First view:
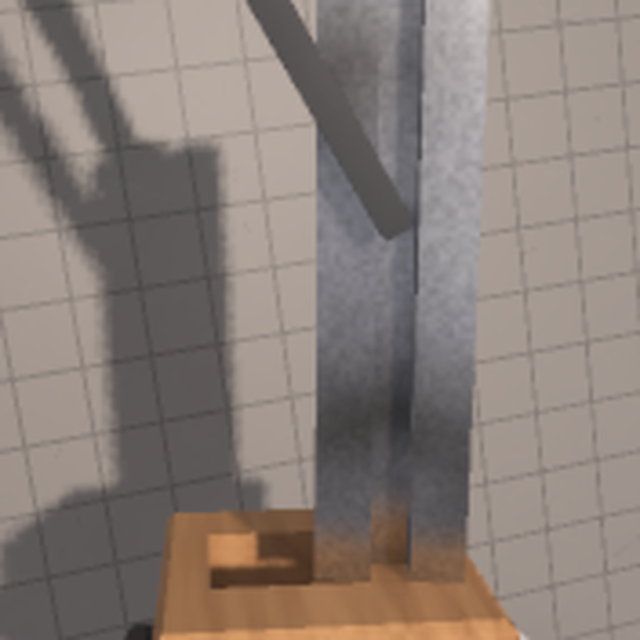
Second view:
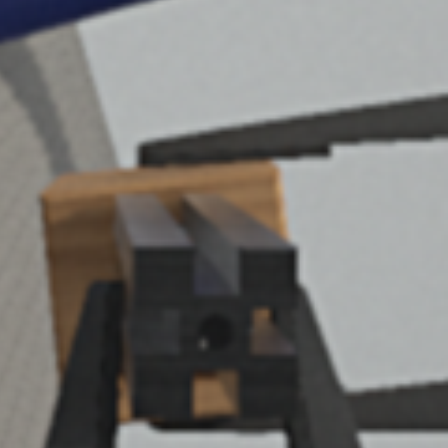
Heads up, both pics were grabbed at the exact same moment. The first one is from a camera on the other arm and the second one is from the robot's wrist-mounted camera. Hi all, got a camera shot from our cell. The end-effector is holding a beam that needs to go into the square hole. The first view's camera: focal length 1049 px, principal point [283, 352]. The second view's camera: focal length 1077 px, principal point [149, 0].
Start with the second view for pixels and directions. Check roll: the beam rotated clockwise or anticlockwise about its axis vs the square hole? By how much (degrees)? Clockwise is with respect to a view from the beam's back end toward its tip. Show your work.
Across its tip, its midline runs from [114, 247] to [219, 247]
Matched to the square hole, that would run from [114, 254] to [219, 241]
So it's rolled about 7° clockwise
Answer: clockwise, 7 deg

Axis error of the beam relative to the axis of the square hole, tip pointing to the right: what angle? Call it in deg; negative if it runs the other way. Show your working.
Tip at [167, 247]
50 mm back along its center line: [194, 294]
If it were straight, that would be at [168, 299]
The difference has a component of 25.2 px to the right
At about 6.99 px/mm, that's 25.2 / 6.99 = 3.6 mm
Its back end leans asin(3.6 / 50) = 4° that way, so its tip points to the left
Answer: -4

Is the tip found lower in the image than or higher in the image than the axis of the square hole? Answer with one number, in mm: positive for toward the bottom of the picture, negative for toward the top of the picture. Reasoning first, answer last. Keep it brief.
Tip at [167, 247], square hole at [169, 329]
Gap along the axis ≈ 1.0 mm
Pushed straight in, it lands at [167, 247]
Its miss has a component of 82.2 px toward the top of the picture
Scale that way ≈ 5.37 px/mm
Offset = 82.2 / 5.37 = 15.3 mm
Answer: -15.3
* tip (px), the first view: [386, 549]
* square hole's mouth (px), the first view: [279, 557]
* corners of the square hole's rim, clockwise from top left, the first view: [208, 535], [341, 529], [360, 582], [208, 588]
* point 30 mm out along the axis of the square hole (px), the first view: [275, 351]
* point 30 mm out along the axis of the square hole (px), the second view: [170, 370]
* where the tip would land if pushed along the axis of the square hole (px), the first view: [386, 556]

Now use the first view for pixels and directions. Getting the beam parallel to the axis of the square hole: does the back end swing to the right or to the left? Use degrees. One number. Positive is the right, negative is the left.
-1
